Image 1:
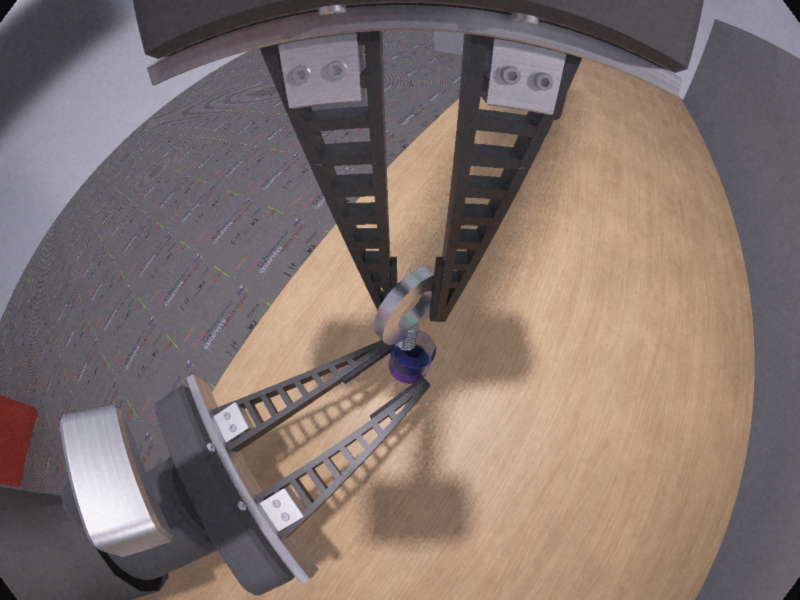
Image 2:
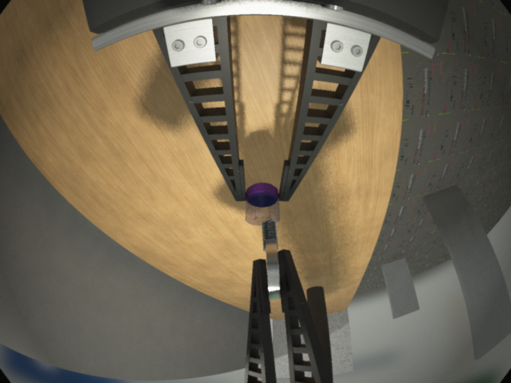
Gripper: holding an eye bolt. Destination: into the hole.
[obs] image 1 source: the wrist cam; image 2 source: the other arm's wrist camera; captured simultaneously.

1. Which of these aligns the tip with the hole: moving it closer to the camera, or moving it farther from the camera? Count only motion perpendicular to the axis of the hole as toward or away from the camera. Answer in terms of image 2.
Farther

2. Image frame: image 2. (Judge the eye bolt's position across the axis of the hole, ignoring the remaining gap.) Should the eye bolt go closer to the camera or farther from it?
Farther

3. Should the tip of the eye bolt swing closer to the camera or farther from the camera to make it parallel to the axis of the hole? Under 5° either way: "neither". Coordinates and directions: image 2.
neither

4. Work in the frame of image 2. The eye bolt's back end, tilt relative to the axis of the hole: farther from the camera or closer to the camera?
Closer

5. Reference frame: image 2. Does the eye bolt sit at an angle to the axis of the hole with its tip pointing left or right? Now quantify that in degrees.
Left, 3°

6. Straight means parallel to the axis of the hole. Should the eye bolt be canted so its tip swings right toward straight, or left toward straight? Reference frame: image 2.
Right
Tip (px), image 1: (406, 342)
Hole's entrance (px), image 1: (414, 347)
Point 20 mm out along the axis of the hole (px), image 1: (420, 327)
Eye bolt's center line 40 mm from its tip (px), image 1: (413, 293)
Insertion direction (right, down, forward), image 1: [-0.11, 0.59, 0.80]
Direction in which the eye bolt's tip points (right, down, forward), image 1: [-0.05, 0.60, 0.80]
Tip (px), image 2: (268, 222)
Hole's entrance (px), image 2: (262, 220)
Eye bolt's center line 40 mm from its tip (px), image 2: (273, 284)
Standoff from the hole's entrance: 2.6 mm
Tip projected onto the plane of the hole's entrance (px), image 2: (268, 219)
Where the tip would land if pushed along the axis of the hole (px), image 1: (405, 344)
